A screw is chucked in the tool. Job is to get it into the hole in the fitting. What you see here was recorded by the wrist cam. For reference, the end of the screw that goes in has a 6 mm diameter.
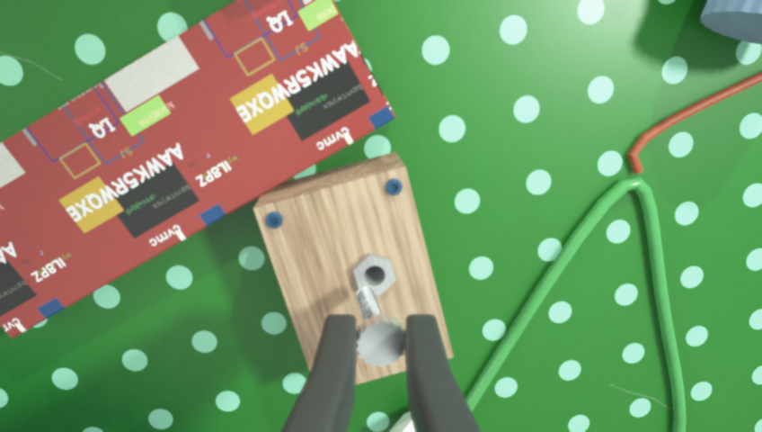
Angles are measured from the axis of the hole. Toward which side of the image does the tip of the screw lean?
Left

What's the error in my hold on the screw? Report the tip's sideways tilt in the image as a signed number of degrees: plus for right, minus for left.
-5°

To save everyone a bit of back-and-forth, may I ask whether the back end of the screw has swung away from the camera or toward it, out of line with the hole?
Away

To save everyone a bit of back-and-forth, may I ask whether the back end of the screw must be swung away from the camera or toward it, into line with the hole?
Toward

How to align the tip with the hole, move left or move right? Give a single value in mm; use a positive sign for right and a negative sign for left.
4.1

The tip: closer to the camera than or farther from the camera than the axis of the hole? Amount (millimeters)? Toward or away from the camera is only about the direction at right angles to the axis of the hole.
3.3 mm farther

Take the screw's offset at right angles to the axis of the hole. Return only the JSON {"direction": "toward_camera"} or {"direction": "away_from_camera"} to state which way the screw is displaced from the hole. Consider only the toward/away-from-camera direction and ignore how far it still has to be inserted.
{"direction": "away_from_camera"}
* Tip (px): (365, 294)
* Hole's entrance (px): (374, 275)
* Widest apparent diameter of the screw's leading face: 18 px
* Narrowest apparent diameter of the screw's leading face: 15 px
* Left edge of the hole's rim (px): (364, 277)
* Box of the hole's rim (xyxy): [364, 265, 385, 285]
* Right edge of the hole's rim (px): (385, 274)
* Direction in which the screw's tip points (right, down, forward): [-0.18, -0.31, 0.93]
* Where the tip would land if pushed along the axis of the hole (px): (364, 286)
